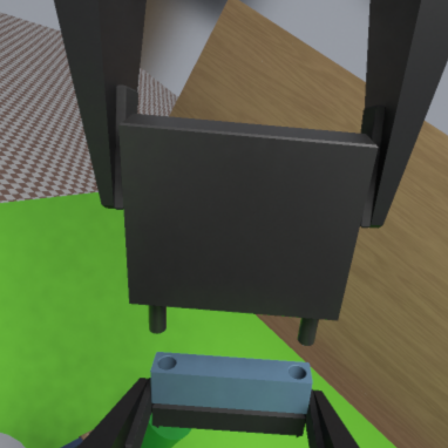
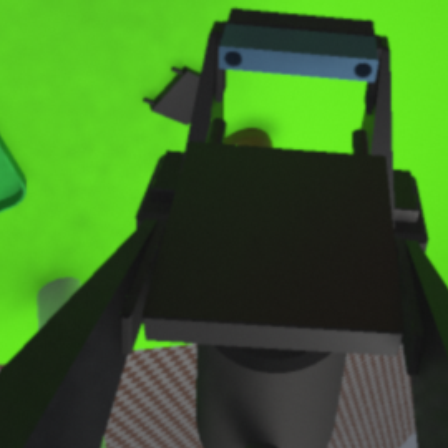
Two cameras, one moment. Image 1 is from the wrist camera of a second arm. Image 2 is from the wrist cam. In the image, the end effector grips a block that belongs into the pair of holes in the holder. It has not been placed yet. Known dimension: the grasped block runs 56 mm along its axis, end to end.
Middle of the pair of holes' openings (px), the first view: (232, 367)
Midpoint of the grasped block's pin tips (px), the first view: (231, 335)
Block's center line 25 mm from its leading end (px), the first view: (238, 255)
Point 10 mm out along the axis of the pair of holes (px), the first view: (234, 340)
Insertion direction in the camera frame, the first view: [-0.07, 0.92, 0.39]
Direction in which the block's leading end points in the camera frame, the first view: [-0.08, 0.90, 0.43]
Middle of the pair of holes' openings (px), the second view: (298, 64)
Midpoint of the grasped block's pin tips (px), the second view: (289, 127)
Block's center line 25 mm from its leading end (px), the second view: (283, 204)
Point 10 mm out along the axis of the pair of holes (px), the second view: (296, 85)
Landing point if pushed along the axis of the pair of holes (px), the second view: (293, 85)
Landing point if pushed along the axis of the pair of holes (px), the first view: (228, 387)

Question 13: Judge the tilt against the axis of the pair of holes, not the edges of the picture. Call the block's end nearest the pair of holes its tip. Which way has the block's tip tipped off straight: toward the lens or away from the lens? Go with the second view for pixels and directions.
Toward the lens, by 3°.

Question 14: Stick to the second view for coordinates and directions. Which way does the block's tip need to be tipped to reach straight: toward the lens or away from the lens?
Away from the lens, by 3°.

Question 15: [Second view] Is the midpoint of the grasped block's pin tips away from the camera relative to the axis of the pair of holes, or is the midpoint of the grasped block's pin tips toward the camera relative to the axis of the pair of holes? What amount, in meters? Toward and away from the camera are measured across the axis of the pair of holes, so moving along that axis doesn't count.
0.008 m away
